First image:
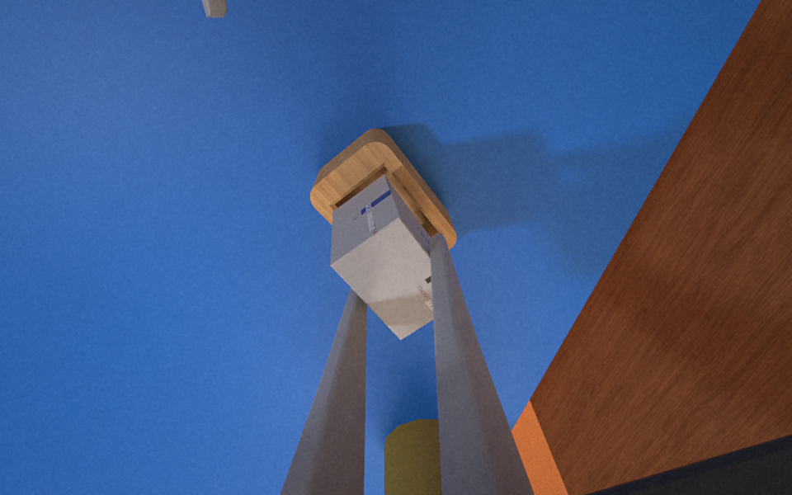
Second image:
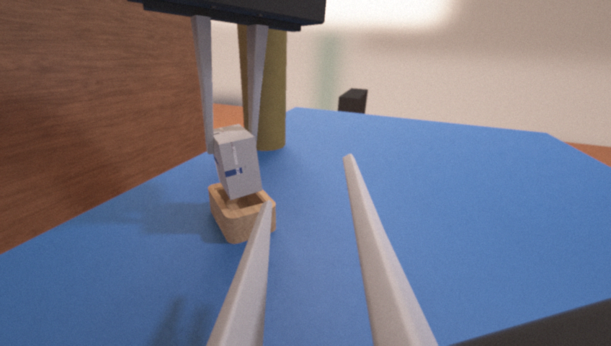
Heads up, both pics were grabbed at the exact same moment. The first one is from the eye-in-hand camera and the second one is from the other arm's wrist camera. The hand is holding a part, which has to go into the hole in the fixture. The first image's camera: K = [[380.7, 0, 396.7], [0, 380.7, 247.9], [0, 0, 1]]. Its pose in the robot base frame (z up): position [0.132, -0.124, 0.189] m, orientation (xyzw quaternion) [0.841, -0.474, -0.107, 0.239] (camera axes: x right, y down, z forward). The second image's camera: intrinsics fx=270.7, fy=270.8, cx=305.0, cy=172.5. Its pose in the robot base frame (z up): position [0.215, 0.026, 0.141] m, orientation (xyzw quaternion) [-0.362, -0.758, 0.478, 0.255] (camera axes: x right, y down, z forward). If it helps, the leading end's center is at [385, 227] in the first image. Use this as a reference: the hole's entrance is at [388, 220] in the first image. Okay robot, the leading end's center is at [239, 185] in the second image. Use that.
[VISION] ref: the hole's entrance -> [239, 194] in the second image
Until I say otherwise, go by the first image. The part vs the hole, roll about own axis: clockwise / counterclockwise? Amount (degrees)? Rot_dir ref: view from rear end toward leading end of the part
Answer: clockwise, 3 deg

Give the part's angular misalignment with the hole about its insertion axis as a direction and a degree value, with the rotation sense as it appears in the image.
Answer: clockwise 3 deg

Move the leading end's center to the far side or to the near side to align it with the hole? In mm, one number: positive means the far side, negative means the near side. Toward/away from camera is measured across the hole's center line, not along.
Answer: 2

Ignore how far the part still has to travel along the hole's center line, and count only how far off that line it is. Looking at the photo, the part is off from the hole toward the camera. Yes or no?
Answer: Yes

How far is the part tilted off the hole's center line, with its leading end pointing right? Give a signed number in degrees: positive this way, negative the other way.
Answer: -5

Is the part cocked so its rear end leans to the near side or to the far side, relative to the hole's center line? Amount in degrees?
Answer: near side, 3 deg

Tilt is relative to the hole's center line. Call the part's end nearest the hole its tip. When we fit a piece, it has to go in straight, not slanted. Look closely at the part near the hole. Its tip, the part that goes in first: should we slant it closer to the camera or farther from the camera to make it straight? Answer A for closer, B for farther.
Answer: A
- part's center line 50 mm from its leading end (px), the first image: [398, 276]
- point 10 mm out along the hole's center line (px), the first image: [388, 228]
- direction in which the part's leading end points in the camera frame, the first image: [-0.13, -0.44, 0.89]
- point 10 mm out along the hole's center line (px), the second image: [239, 186]
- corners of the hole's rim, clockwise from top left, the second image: [216, 188], [246, 182], [264, 201], [231, 210]
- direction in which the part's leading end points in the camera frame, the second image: [0.05, 0.89, 0.46]
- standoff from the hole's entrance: 12 mm
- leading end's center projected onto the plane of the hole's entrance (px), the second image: [240, 195]
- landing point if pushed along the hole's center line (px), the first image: [384, 216]
